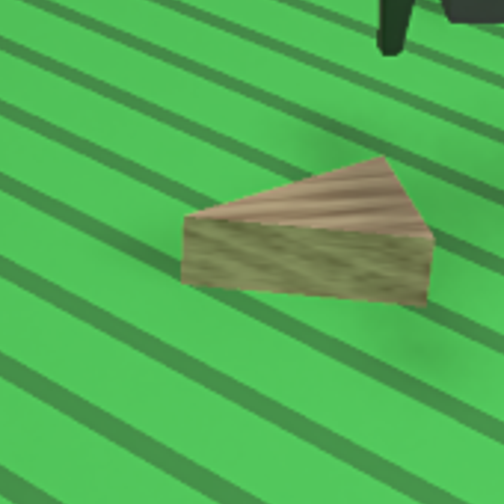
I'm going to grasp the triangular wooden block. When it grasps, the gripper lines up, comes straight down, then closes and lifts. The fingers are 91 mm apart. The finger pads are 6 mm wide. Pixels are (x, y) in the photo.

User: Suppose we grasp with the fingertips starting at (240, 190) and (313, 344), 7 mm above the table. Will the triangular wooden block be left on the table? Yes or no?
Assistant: No
